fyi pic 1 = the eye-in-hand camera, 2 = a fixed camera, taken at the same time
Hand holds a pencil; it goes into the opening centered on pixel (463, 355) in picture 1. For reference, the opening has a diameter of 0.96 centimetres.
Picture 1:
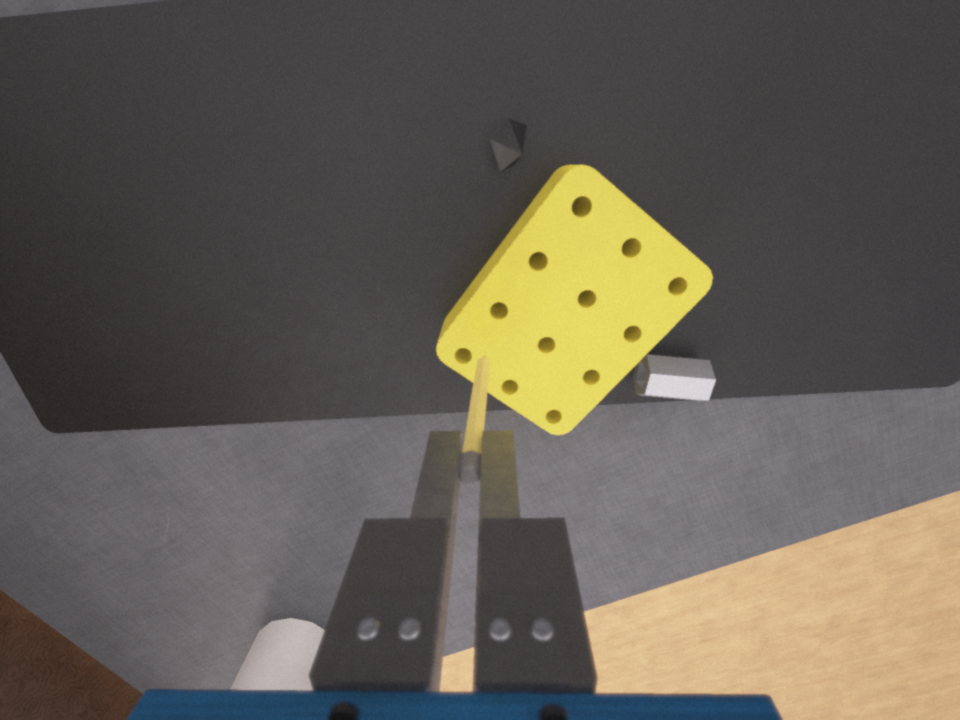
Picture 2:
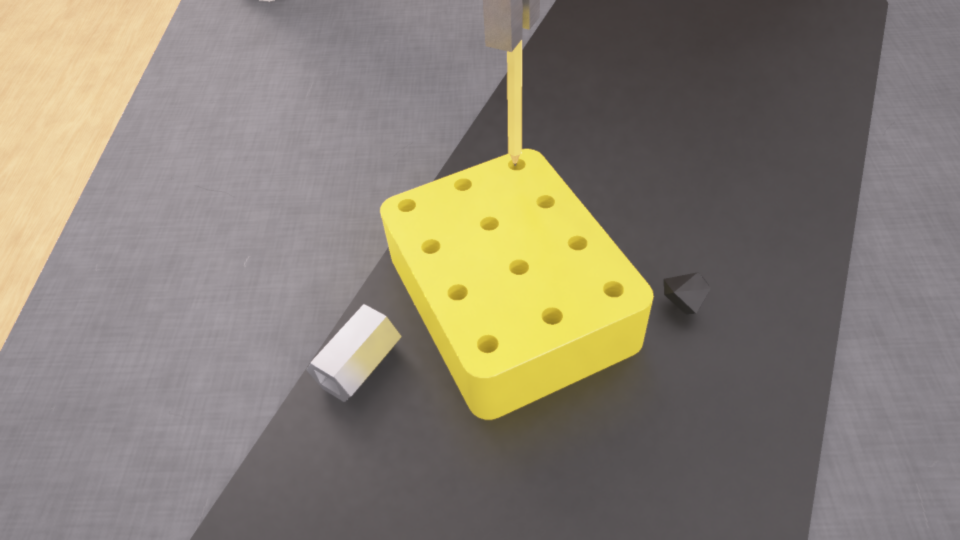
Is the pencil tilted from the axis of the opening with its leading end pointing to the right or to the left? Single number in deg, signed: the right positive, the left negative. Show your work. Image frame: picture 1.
Leading end at [484, 356]
50 mm back along its center line: [477, 406]
If it were straight, that would be at [482, 406]
The difference has a component of 4.3 px to the left
At about 2.46 px/mm, that's 4.3 / 2.46 = 1.7 mm
Its back end leans asin(1.7 / 50) = 2° that way, so its leading end points to the right
=> 2
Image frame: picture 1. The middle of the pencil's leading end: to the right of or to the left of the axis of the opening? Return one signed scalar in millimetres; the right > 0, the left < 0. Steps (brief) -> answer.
Leading end at [484, 356], opening at [463, 355]
Gap along the axis ≈ 10.7 mm
Pushed straight in, it lands at [484, 347]
Its miss has a component of 20.4 px to the right
Scale that way ≈ 1.85 px/mm
Offset = 20.4 / 1.85 = 11.0 mm
=> 11.0
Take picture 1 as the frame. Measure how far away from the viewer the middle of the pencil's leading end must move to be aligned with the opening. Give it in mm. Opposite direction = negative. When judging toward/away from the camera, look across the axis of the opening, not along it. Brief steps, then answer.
Picture 1: leading end at [484, 356], opening at [463, 355]
Picture 2: leading end at [515, 165], opening at [516, 164]
Let g be the gap along the axis, d the offset away from picture 1's camera, and s the offset to the right in picture 1
s ≈ 11.0 mm
In picture 1 it looks -1.5 mm out along the axis: 0.41 g + 0.91 d - 0.05 s = -1.5
In picture 2 it looks -0.4 mm out along the axis: 0.74 g + 0.36 d - 0.57 s = -0.4
Solving: g = 10.8 mm, d = -5.9 mm
=> 5.9
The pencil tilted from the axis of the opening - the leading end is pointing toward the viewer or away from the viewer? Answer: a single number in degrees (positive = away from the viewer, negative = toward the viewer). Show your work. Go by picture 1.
If it were straight, the pencil would be seen about 24° from end-on
It's seen about 24° from end-on
Its back end leans 24 - 24 = 0°
=> 0
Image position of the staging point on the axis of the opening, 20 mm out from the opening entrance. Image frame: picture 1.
[460, 372]
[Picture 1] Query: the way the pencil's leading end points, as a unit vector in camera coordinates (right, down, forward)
[0.06, -0.40, 0.92]
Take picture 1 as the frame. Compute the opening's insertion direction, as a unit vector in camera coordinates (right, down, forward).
[0.02, -0.40, 0.92]
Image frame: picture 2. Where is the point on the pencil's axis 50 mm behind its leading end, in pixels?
[514, 82]
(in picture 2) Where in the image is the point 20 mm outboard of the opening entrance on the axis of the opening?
[516, 135]
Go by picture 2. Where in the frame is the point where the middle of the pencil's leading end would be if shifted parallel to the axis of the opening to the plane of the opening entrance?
[515, 180]
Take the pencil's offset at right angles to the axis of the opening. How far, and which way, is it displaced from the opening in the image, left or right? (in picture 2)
1.0 mm left
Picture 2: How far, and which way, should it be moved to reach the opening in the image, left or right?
1.0 mm right
